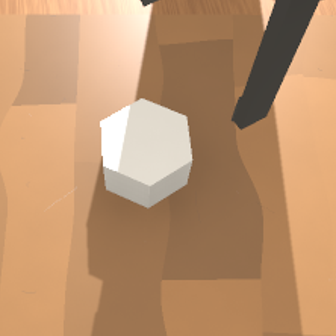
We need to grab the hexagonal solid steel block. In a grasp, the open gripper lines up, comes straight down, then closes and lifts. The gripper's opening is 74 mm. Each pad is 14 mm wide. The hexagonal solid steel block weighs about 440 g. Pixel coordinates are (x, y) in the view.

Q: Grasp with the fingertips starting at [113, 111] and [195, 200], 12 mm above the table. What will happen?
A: It's held firmly, and lifts cleanly.
